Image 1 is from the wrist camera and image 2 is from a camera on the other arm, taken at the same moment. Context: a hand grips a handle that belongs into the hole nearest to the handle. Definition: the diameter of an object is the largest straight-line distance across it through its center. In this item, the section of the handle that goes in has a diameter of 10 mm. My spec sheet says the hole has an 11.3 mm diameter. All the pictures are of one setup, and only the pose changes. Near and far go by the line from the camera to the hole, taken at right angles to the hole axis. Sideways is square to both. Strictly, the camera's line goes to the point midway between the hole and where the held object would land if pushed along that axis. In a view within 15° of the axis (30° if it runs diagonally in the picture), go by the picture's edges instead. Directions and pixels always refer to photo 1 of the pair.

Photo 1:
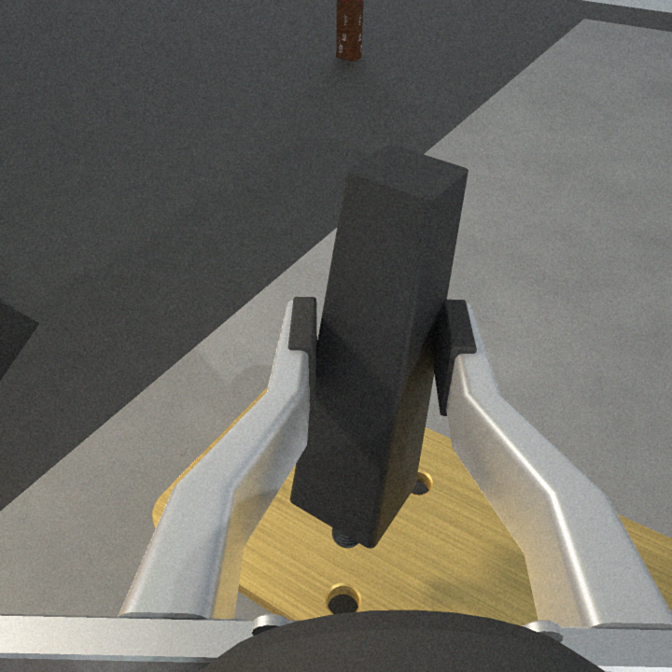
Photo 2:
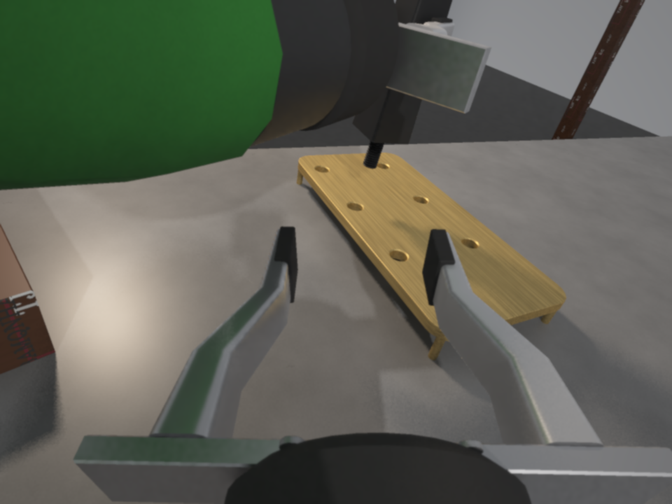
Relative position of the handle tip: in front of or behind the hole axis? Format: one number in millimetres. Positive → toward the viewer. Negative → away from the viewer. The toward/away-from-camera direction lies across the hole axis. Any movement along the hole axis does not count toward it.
-7.3
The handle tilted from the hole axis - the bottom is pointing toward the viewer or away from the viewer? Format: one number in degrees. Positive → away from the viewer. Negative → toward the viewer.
-3
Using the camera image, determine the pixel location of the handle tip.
[346, 535]
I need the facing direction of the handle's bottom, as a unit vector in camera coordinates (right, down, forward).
[-0.09, 0.78, 0.62]

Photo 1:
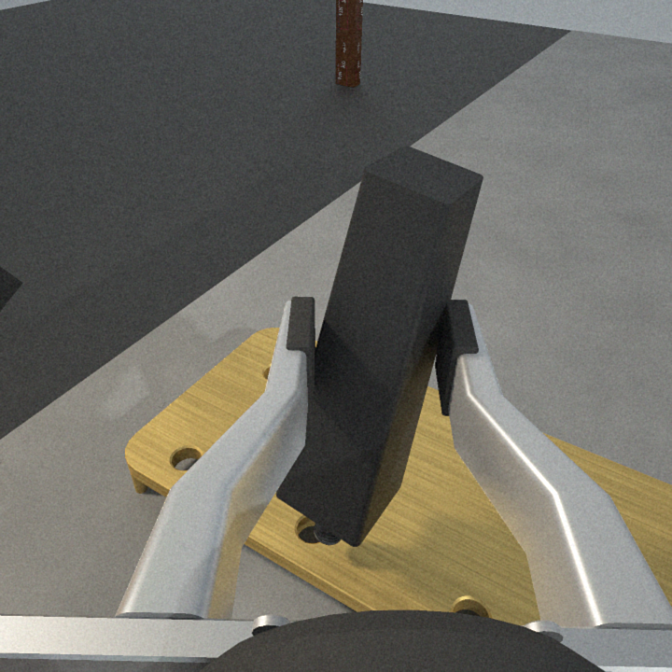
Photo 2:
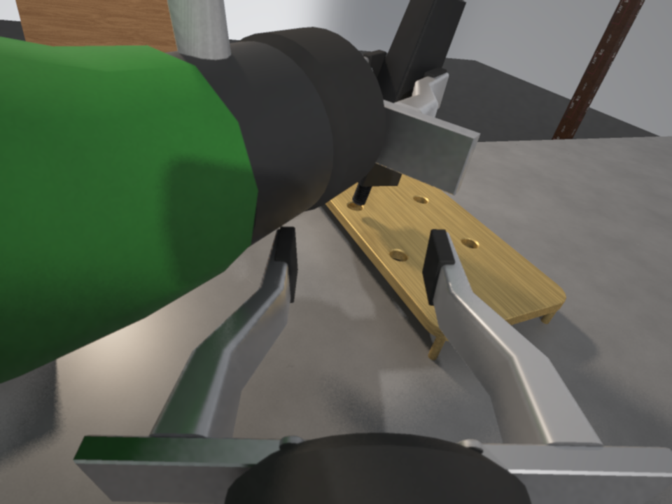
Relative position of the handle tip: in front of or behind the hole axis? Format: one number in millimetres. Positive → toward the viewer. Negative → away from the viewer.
8.4
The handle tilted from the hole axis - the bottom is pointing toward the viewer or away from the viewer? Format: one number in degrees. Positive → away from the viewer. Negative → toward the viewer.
1
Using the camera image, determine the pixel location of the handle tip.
[328, 532]
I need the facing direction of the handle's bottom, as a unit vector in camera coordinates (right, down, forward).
[-0.16, 0.76, 0.62]

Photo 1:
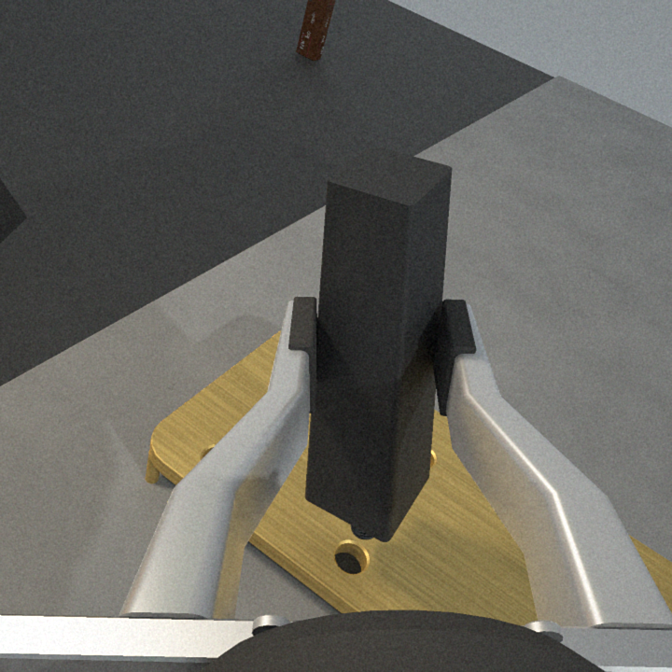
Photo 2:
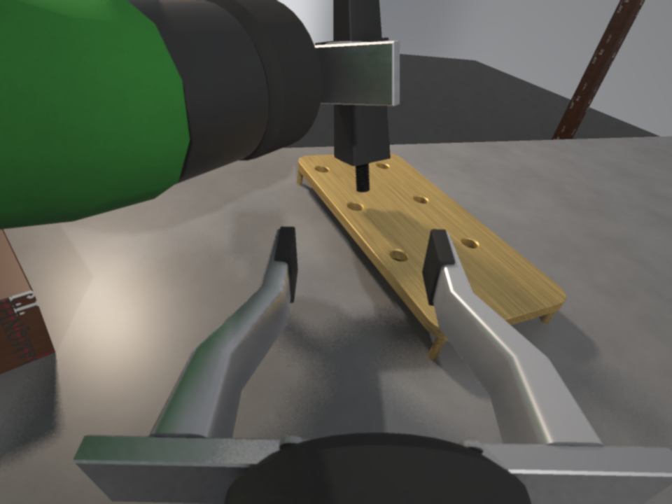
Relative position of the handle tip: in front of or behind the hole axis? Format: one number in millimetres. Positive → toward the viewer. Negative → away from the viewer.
-4.5
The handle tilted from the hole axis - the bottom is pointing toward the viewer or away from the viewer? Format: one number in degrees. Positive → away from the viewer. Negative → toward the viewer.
8
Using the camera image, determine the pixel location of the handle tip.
[365, 527]
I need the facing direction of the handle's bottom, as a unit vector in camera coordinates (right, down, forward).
[-0.01, 0.75, 0.66]

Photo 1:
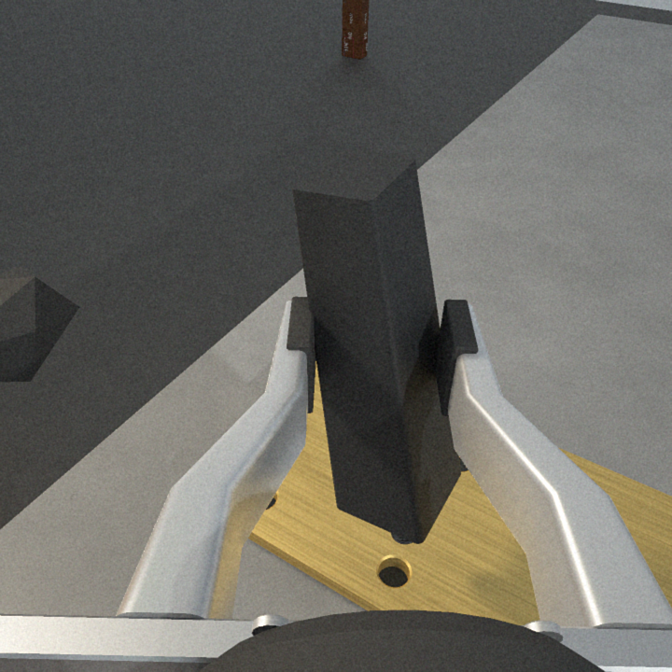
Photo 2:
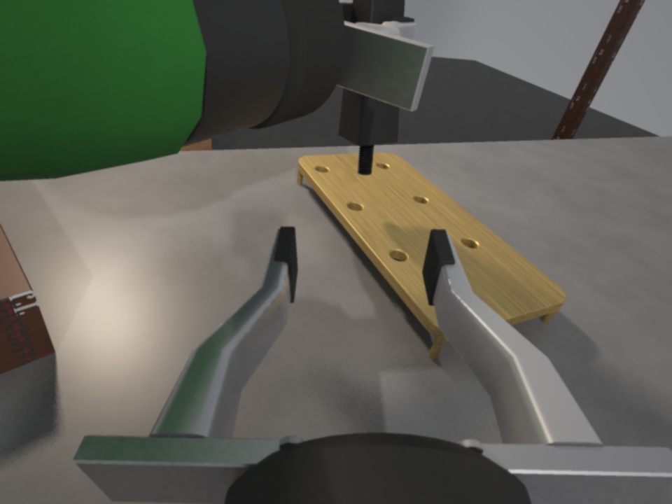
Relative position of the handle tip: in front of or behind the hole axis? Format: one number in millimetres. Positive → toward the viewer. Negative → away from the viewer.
0.4
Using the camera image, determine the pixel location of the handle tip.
[405, 531]
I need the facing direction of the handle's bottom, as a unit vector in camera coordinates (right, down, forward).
[0.15, 0.76, 0.63]
